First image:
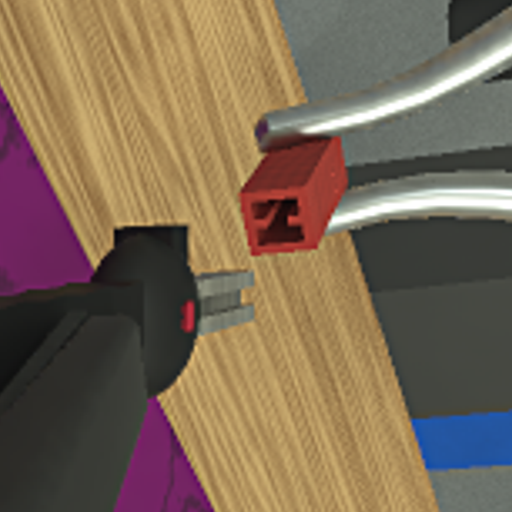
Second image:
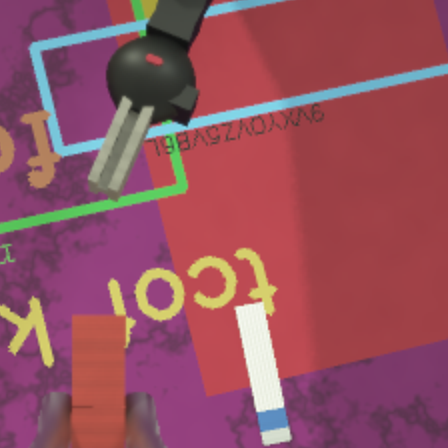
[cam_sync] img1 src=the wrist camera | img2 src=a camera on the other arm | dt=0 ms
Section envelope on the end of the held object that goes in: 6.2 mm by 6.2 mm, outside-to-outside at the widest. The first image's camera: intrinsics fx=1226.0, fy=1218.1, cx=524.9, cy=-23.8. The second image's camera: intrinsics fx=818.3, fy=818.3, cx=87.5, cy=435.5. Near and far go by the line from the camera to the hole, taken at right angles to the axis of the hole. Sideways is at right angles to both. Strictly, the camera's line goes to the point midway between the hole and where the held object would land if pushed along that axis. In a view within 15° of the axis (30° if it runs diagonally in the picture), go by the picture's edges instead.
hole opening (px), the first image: (277, 221)
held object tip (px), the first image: (233, 295)
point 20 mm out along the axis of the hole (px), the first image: (241, 285)
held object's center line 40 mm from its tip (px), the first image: (58, 335)
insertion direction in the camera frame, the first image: [0.04, -0.23, 0.97]
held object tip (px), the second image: (102, 191)
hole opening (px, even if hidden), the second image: (98, 317)
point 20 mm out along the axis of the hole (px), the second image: (99, 212)
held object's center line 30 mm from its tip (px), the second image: (163, 50)
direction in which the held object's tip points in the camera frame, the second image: [-0.39, 0.92, -0.05]
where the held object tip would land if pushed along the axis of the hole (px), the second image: (101, 317)
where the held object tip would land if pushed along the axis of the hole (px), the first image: (278, 217)
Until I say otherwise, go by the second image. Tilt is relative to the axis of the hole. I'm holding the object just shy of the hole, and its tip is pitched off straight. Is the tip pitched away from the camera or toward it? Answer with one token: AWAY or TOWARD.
TOWARD
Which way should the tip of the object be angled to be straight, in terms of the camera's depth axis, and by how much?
Away from the camera, 6°
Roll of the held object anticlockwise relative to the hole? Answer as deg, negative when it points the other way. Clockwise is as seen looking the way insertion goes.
-2
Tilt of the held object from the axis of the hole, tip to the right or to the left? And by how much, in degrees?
left, 23°
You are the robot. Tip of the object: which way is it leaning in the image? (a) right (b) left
b
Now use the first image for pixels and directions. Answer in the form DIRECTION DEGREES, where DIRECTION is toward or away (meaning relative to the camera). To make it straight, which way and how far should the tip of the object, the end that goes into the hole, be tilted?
toward 15
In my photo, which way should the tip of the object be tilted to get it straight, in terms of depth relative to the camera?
Toward the camera
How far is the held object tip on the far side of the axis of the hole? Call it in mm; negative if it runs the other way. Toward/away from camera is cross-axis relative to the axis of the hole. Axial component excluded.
-0.6
